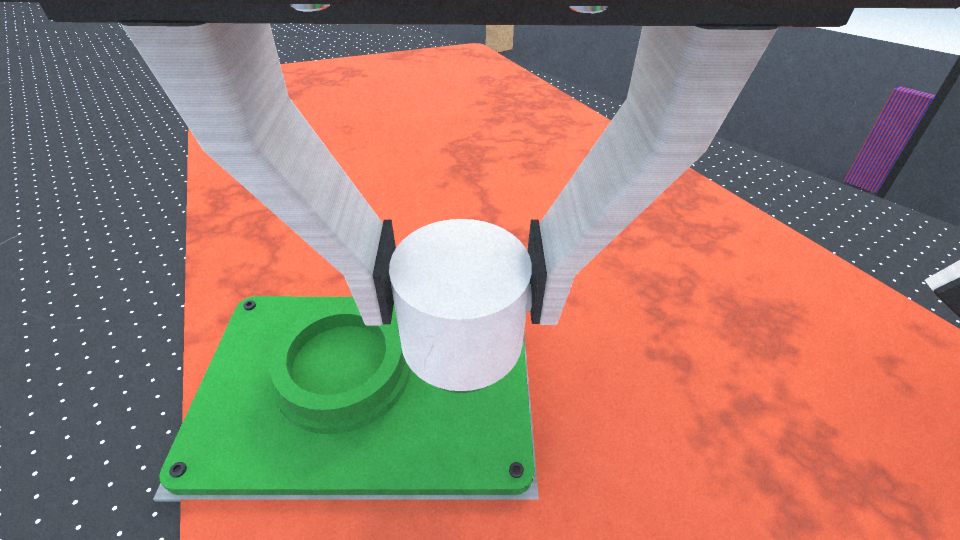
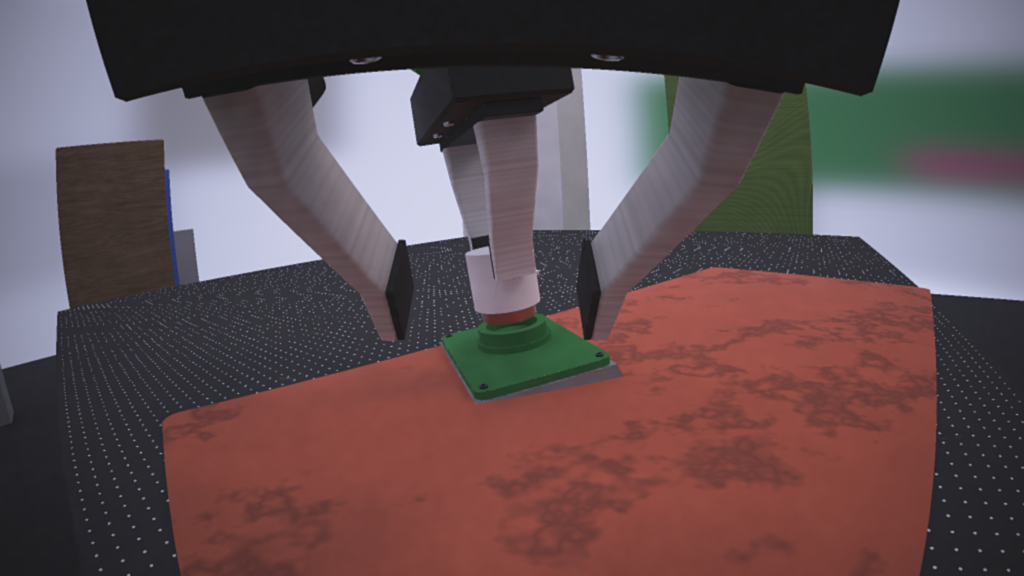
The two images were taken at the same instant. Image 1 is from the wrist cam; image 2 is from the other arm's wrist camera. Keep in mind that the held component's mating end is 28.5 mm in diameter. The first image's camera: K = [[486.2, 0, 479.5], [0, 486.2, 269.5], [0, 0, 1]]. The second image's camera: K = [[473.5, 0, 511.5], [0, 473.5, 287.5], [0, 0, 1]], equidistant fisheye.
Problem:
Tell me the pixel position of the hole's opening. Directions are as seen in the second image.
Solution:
[511, 322]
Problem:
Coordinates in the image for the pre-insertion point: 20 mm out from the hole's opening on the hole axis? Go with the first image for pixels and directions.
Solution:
[324, 312]
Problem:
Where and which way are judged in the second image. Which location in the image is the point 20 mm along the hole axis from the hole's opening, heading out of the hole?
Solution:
[506, 291]
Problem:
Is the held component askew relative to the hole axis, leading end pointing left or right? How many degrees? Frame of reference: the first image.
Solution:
0°
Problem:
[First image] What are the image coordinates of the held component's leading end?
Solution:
[462, 352]
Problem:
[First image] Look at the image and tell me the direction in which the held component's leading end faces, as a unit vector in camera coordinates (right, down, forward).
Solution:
[-0.01, 0.71, 0.71]
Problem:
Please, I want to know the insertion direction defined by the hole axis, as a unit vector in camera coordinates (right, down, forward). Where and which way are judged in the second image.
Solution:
[0.15, 0.97, 0.21]
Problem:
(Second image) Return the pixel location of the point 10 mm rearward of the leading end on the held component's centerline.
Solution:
[506, 298]
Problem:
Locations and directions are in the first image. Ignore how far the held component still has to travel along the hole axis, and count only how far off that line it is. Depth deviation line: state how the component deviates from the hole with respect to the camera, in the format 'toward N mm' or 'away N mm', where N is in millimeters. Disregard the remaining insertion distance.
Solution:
toward 22.4 mm
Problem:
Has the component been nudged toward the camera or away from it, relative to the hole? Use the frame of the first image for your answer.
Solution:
Toward it
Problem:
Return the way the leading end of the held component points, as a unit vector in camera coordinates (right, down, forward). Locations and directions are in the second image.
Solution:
[0.15, 0.97, 0.21]
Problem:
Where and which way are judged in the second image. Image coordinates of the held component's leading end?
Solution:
[509, 316]
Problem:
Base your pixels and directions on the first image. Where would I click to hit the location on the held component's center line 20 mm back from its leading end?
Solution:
[461, 307]
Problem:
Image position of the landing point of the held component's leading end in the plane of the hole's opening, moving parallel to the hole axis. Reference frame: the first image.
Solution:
[463, 382]
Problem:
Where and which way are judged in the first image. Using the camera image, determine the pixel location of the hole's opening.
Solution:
[336, 351]
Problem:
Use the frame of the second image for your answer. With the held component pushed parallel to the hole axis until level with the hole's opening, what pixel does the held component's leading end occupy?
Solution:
[514, 345]
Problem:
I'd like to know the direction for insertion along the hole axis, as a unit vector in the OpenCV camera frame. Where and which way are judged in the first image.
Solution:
[-0.01, 0.71, 0.71]
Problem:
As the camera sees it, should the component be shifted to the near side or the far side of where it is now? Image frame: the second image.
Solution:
the far side
